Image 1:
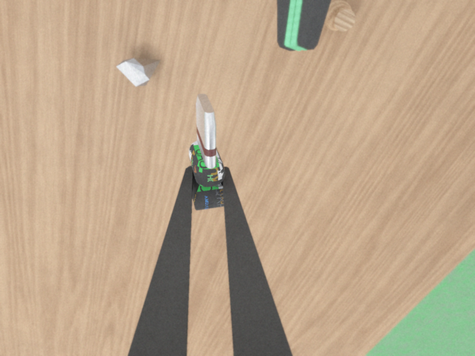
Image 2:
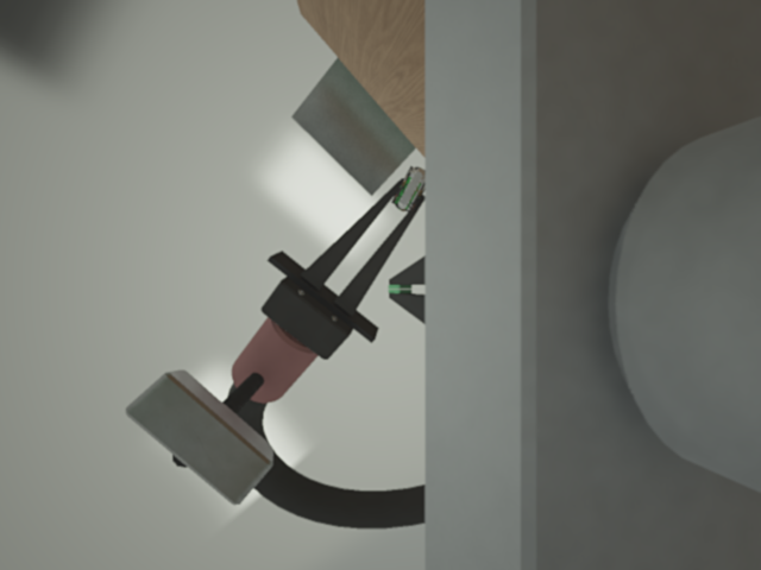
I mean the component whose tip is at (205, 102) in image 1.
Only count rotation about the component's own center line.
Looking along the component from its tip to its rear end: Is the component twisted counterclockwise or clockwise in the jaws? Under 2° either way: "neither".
counterclockwise

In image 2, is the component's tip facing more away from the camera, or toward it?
toward

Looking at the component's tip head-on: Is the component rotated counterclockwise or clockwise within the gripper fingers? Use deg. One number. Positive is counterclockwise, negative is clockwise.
11

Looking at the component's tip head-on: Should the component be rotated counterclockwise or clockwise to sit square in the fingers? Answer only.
clockwise

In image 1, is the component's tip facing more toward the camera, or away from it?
toward
